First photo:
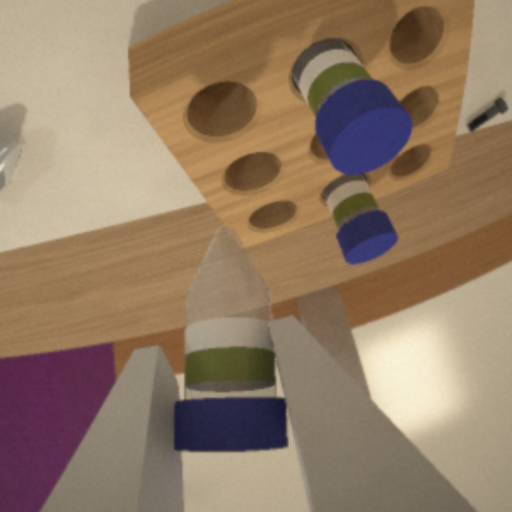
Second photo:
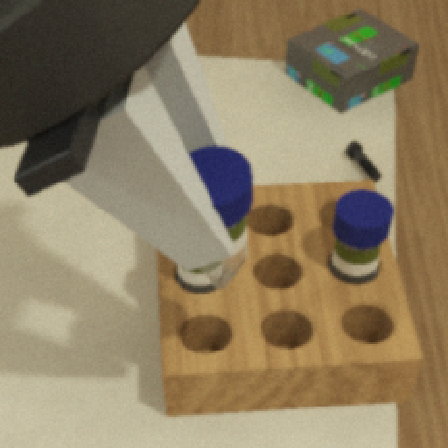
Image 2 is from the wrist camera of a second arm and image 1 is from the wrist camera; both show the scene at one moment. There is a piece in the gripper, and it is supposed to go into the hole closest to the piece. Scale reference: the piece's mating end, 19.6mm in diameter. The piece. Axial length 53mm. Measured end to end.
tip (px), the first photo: (226, 232)
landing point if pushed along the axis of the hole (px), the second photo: (222, 347)
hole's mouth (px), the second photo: (205, 331)
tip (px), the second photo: (221, 283)
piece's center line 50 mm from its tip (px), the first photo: (230, 435)
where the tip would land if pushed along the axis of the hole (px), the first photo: (203, 137)
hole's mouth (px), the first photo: (223, 113)
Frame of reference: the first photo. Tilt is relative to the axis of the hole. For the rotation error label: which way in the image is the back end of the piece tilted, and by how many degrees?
Left, 9°
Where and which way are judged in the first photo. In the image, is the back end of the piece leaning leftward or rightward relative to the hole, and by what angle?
Leftward, 9°
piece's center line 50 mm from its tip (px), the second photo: (214, 182)
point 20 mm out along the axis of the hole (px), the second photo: (204, 295)
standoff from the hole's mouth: 35 mm
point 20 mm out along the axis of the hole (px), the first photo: (239, 162)
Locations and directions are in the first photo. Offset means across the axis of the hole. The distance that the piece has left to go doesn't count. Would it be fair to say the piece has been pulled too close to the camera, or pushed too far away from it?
pushed
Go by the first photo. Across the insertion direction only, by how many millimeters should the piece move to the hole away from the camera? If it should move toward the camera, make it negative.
-8 mm
